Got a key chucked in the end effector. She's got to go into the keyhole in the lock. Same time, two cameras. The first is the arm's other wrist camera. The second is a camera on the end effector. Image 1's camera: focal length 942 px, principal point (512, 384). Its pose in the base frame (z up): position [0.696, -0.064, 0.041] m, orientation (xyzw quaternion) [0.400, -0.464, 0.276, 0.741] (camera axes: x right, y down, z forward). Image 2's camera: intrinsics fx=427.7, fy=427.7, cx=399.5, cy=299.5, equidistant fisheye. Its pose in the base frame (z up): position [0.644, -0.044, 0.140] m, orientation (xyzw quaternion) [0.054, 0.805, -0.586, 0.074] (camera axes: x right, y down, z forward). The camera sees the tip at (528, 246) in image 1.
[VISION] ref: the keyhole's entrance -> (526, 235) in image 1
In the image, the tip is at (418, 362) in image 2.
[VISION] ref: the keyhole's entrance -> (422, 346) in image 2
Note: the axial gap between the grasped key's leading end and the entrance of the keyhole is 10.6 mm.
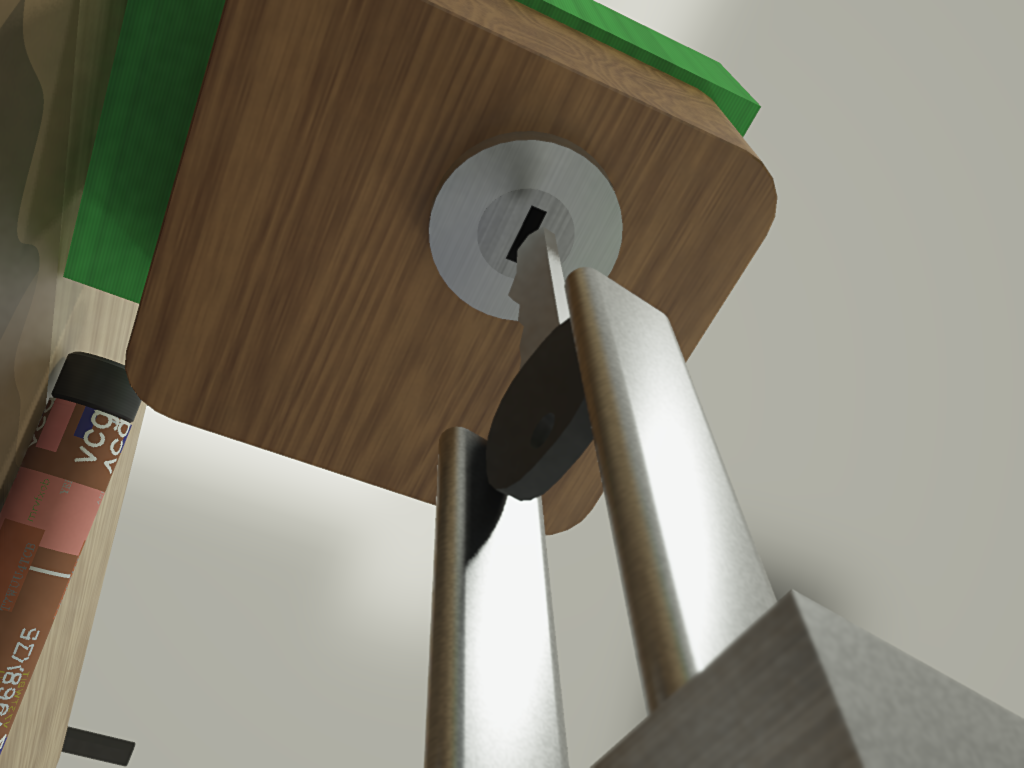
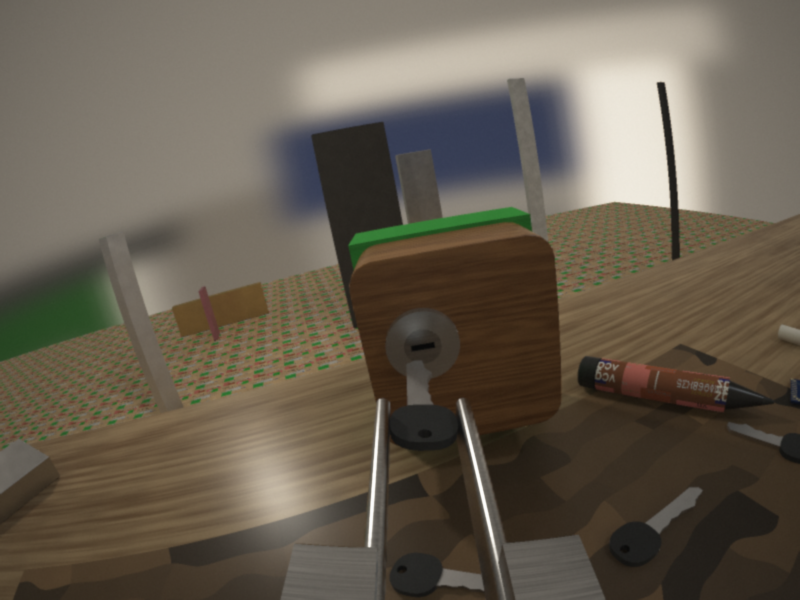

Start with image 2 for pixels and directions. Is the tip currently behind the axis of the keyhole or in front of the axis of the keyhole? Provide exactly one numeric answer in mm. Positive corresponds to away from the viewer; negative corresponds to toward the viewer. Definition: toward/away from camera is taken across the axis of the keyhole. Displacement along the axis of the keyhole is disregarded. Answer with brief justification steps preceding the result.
Image 2: tip at (418, 362), keyhole at (422, 346)
Image 1: tip at (528, 246), keyhole at (526, 235)
Let g be the gap along the axis, d the offset away from image 2's camera, and s the offset to the right in image 2
s ≈ -2.4 mm
In image 2 it looks 5.7 mm out along the axis: 0.41 g + 0.91 d + 0.02 s = 5.7
In image 1 it looks 1.5 mm out along the axis: 0.39 g - 0.54 d + 0.74 s = 1.5
Solving: g = 10.6 mm, d = 1.6 mm
So: 1.6
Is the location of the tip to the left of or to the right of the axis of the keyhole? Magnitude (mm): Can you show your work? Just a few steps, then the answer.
Tip at (418, 362), keyhole at (422, 346)
Gap along the axis ≈ 10.6 mm
Pushed straight in, it lands at (417, 350)
Its miss has a component of 6.2 px to the left
Scale that way ≈ 2.56 px/mm
Offset = 6.2 / 2.56 = 2.4 mm
So: left, 2.4 mm
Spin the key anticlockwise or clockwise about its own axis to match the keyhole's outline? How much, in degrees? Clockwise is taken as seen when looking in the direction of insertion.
anticlockwise, 11°
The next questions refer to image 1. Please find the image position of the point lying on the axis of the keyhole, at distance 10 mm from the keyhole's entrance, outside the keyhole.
(529, 263)
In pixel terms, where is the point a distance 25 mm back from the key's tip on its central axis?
(540, 332)
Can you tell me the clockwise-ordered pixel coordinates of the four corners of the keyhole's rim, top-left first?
(531, 205), (547, 211), (520, 264), (505, 258)
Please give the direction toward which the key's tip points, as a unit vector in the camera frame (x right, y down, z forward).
[-0.04, -0.53, 0.85]
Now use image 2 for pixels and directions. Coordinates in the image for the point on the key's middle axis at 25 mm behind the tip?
(421, 397)
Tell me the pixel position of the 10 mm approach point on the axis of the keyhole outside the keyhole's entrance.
(424, 357)
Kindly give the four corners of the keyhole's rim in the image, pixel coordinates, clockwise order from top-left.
(410, 345), (434, 341), (435, 347), (411, 351)
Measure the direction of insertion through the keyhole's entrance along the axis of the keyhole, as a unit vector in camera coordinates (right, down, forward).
[0.00, -0.31, 0.95]
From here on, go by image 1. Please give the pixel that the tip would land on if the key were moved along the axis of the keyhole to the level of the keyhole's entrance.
(525, 217)
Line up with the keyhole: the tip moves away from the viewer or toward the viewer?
away
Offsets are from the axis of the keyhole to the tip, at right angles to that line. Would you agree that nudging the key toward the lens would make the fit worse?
Yes
